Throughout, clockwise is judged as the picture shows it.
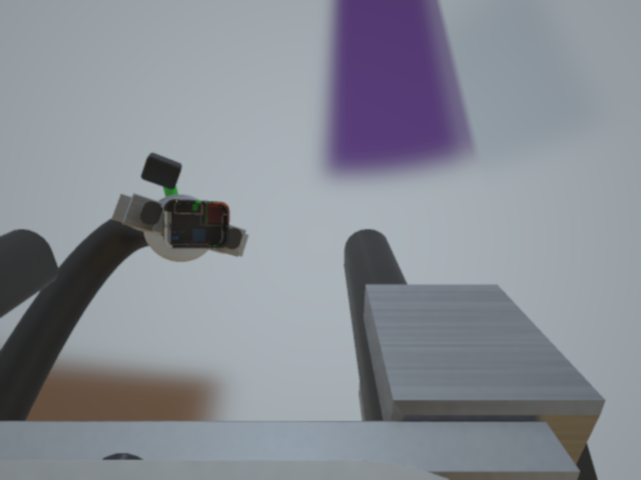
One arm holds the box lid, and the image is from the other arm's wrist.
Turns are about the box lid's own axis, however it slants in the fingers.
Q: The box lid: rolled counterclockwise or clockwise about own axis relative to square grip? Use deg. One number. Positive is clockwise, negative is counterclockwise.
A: -17
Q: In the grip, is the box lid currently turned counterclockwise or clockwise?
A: counterclockwise
